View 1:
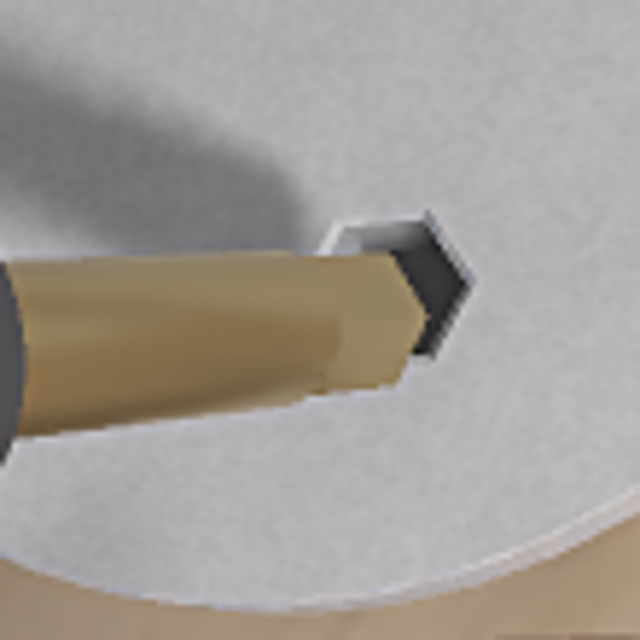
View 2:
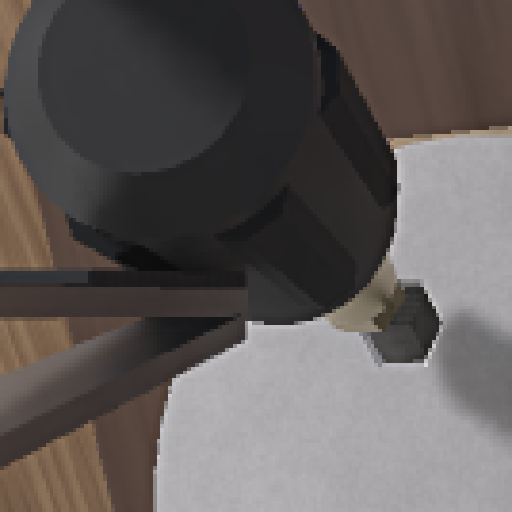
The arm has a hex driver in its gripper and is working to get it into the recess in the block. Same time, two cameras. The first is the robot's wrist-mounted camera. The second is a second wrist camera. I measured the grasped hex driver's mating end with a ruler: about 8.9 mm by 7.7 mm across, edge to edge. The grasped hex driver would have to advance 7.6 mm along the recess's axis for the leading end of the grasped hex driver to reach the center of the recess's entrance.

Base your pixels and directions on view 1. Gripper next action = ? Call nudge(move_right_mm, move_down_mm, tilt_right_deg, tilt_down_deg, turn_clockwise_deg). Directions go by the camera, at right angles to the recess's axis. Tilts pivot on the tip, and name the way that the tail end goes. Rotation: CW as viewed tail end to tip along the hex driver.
nudge(0.2, -3.1, 22, -8, -2)
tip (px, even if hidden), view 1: (363,322)
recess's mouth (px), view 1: (384,289)
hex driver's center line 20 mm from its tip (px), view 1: (168,338)
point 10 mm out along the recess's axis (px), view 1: (360,263)
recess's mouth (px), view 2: (400,324)
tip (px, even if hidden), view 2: (364,295)
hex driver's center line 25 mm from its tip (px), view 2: (323,252)
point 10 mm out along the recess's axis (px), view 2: (350,325)
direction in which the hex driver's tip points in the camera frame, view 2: [0.16, 0.14, 0.98]
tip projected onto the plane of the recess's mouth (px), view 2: (401,295)
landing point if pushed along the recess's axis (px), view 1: (381,338)
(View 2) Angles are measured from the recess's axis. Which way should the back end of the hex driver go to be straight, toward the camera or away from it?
Away from the camera, by 23°.
